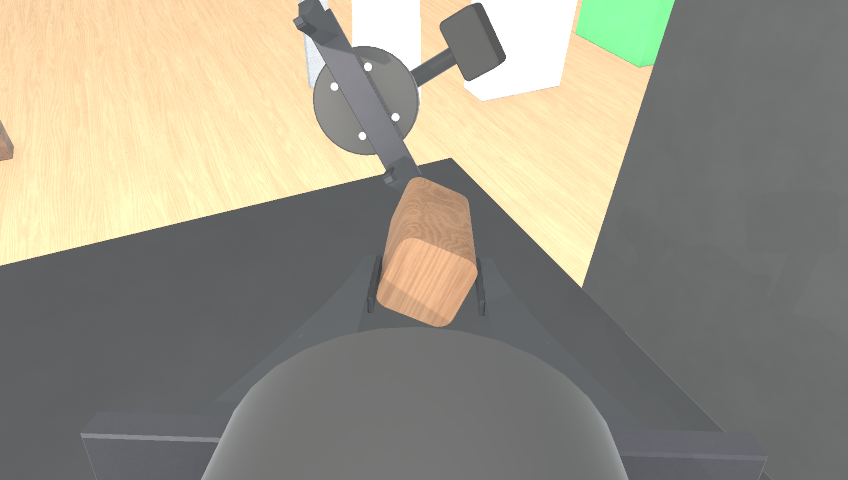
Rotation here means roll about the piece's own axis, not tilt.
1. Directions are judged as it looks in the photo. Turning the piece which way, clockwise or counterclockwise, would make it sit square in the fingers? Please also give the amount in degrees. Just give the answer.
23.5° counterclockwise
